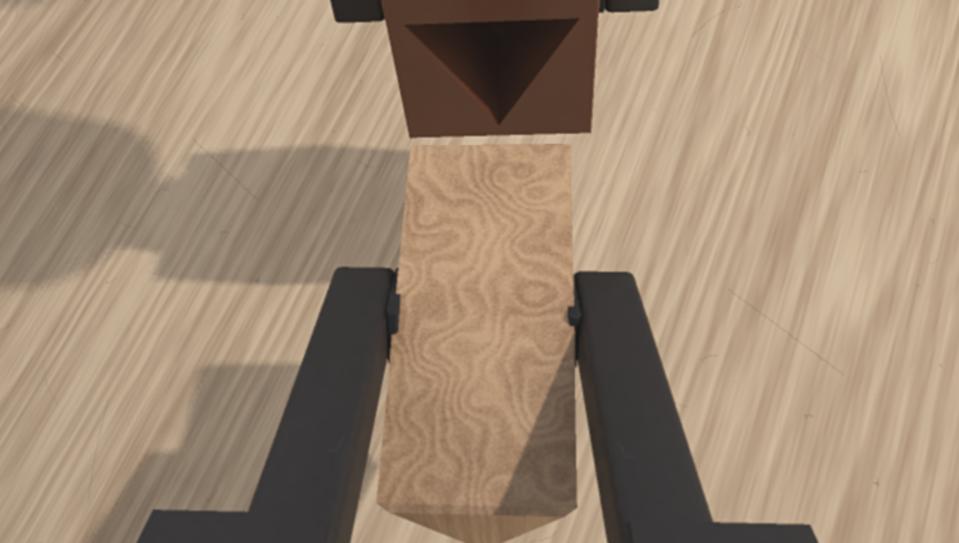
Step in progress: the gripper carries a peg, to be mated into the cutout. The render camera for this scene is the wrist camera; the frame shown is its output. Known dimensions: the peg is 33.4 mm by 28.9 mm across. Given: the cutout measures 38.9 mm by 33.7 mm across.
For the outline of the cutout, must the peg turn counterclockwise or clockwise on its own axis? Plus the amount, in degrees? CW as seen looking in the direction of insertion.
1 deg counterclockwise

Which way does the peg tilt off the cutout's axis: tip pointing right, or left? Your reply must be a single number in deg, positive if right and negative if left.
0

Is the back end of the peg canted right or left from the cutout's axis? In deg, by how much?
0 deg

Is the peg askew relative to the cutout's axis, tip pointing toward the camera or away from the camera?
toward

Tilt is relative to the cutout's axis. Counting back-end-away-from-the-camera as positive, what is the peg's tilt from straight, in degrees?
2 degrees

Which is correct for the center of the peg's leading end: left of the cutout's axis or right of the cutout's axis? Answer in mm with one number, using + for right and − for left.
0.3

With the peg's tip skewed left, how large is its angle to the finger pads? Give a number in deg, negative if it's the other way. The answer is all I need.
-1

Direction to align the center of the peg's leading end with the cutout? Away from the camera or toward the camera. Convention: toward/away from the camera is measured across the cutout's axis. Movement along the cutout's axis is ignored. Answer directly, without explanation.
toward

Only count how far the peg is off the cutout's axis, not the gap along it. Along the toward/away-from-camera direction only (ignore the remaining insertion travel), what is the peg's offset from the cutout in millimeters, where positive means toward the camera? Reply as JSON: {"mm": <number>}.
{"mm": -4.3}
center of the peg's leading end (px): (492,169)
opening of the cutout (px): (493,59)
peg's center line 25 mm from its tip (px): (488,267)
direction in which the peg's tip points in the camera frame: [0.04, -0.87, 0.49]
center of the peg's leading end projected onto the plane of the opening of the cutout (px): (494,73)
